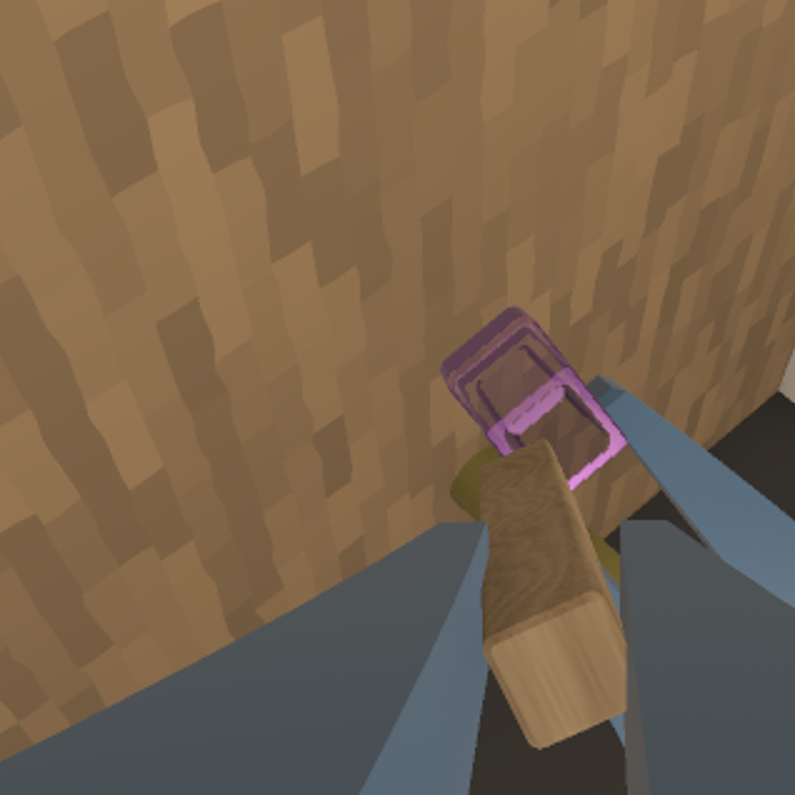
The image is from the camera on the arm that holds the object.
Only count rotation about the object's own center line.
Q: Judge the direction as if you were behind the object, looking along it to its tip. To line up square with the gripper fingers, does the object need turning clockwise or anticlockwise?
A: clockwise
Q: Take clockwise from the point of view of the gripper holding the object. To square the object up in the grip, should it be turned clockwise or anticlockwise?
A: clockwise
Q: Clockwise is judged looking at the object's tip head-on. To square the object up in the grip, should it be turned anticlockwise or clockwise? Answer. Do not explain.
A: anticlockwise
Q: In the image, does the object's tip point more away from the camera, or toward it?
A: away
